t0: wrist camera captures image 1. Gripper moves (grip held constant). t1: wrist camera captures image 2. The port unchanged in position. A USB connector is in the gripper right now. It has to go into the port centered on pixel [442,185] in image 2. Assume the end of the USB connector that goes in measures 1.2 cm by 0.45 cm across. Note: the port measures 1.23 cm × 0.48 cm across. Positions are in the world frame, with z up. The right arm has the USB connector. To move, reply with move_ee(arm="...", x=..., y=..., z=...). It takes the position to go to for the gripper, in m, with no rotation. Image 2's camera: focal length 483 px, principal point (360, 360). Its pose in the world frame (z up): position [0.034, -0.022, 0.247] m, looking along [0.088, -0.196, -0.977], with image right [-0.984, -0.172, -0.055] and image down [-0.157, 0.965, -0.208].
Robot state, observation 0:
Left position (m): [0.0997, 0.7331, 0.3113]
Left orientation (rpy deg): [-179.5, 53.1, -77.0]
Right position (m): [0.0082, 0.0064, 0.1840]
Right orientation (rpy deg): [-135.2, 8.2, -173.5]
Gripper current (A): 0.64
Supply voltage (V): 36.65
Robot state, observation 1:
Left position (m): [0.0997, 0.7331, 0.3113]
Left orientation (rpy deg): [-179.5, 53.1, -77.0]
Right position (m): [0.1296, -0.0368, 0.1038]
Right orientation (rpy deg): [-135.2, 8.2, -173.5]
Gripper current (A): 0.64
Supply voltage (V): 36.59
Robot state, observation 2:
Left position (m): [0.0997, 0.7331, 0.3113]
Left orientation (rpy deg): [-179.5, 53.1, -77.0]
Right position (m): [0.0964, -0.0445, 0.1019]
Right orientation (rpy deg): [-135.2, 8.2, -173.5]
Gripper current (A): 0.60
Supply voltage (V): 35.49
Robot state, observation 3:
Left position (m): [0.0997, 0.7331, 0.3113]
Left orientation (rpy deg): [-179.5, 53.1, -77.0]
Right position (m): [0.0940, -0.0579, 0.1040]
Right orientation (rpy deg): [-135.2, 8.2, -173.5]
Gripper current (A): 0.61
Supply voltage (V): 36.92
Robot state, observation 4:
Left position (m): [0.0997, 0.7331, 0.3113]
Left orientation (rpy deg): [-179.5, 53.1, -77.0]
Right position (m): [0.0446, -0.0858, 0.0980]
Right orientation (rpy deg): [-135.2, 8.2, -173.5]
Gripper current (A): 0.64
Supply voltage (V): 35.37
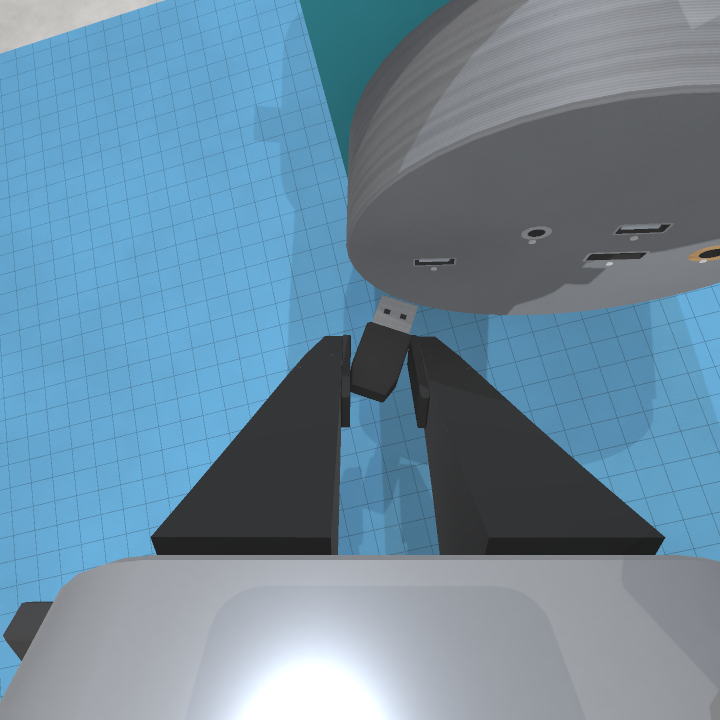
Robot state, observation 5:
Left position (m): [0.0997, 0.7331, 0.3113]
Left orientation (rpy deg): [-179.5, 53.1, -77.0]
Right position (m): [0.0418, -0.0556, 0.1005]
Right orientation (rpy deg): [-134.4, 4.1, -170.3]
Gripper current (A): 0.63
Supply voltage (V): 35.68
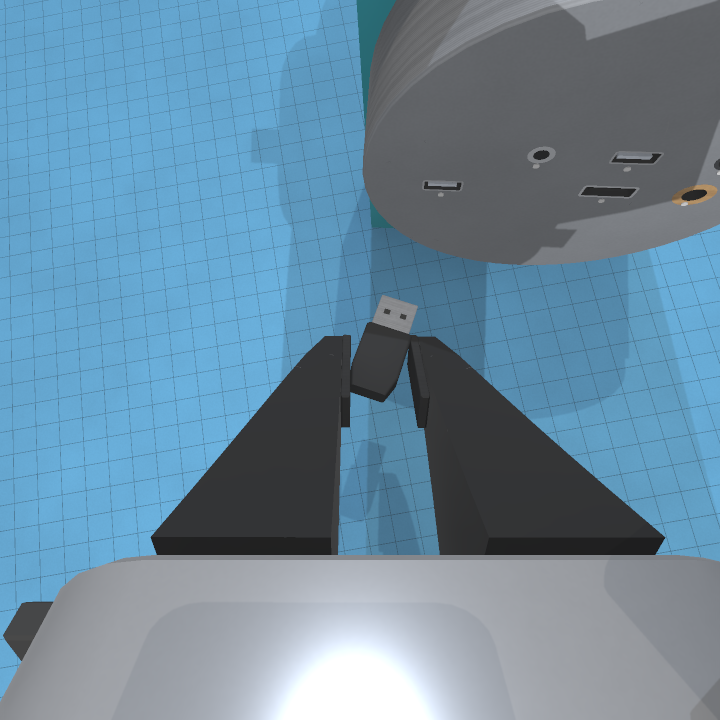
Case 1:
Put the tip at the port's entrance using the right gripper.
move_ee(arm="right", x=0.0339, y=-0.0992, z=0.1002)

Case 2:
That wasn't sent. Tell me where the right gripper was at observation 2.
[0.0964, -0.0445, 0.1019]
